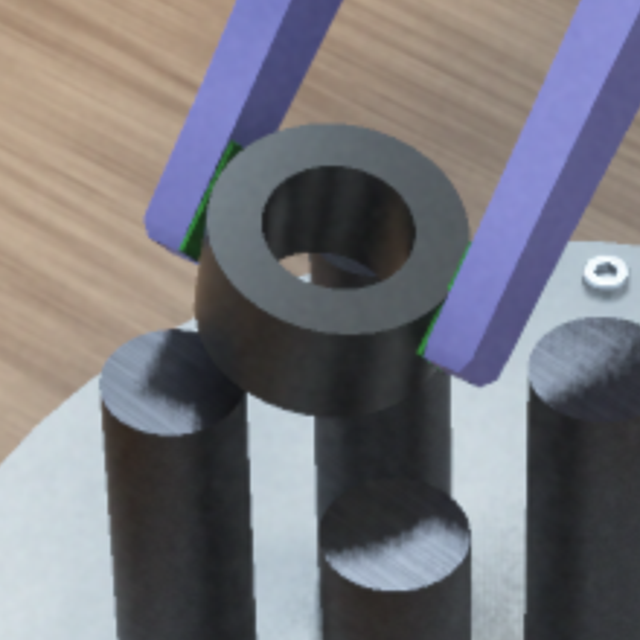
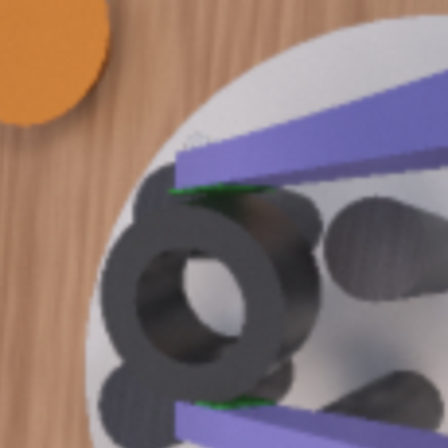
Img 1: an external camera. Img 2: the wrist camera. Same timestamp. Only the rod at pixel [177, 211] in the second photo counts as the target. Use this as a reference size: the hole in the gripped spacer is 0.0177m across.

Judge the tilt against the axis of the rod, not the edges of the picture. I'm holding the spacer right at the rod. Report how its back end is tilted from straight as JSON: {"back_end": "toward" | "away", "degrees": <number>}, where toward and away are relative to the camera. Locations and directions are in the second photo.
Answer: {"back_end": "away", "degrees": 3}
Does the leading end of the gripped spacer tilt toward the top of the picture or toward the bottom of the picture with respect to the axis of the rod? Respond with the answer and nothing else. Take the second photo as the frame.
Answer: up
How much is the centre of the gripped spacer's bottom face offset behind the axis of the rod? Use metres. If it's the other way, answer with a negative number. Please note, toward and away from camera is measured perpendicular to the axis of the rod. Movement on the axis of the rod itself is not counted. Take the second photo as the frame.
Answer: -0.014
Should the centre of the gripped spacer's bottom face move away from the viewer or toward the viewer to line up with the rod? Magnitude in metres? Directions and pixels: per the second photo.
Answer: away, 0.014 m
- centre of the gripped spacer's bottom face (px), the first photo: [322, 313]
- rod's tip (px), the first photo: [172, 381]
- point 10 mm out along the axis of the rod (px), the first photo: [169, 321]
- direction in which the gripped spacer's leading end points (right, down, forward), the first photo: [-0.06, 0.61, 0.79]
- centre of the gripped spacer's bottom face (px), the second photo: [233, 284]
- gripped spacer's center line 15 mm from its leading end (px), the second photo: [193, 304]
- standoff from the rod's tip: 0.007 m
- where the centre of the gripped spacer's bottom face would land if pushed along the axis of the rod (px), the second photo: [247, 283]
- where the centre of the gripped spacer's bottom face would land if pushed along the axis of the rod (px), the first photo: [323, 353]
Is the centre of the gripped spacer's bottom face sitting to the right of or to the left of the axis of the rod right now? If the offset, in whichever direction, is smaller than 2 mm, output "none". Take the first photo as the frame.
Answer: right
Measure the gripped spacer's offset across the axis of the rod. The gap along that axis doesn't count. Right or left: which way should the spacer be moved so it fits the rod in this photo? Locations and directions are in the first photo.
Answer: left
